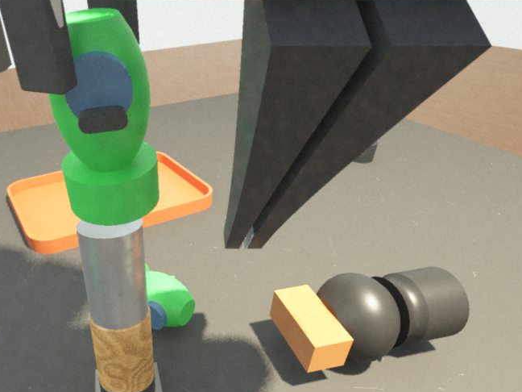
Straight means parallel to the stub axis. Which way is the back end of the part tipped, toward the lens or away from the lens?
Toward the lens

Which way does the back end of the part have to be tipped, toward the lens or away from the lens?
Away from the lens

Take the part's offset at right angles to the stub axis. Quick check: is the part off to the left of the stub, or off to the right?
It's off to the right.

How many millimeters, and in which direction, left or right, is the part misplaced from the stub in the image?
3 mm, right

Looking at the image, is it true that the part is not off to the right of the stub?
No

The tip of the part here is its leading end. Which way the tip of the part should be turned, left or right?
It should be turned to the left.

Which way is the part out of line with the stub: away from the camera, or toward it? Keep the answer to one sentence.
It is out of line toward the camera.

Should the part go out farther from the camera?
Yes

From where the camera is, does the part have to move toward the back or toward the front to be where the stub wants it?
back
